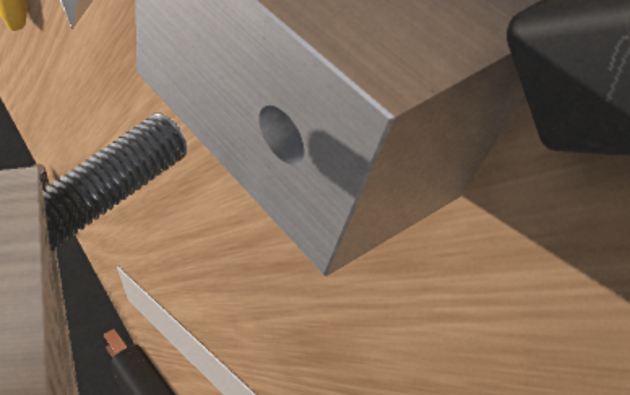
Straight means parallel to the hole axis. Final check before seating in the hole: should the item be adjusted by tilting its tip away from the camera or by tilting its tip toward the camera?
It should be adjusted by tilting its tip 5° toward the camera.
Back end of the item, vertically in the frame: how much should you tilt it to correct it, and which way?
7°, up
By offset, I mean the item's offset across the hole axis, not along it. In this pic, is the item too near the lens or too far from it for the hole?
Too far
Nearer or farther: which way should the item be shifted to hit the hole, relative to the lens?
Nearer
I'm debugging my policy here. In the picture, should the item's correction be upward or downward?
Downward
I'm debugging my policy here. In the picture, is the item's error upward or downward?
Upward
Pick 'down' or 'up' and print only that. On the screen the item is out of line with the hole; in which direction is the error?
up
